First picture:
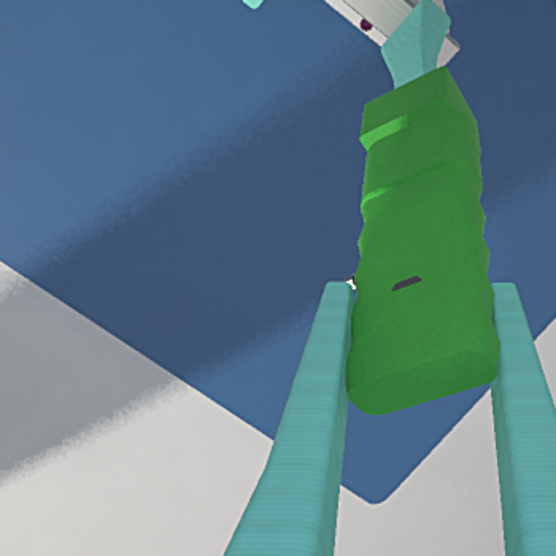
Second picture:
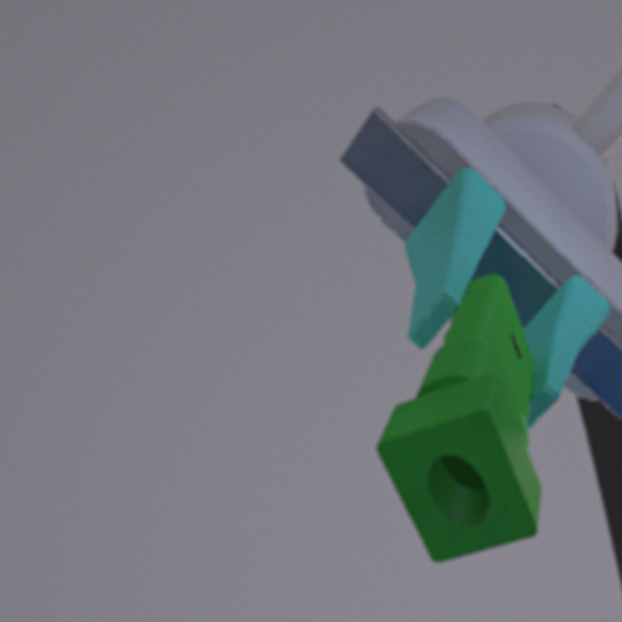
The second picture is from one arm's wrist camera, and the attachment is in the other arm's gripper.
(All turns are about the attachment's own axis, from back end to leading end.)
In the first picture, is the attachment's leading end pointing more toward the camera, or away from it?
Away
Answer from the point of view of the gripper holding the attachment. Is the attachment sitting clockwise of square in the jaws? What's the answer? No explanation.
No
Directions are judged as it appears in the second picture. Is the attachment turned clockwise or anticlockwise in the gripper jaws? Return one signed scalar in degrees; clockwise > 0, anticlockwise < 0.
29
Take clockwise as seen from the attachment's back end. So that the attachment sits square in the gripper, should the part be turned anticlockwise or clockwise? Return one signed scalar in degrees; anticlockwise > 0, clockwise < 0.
-29
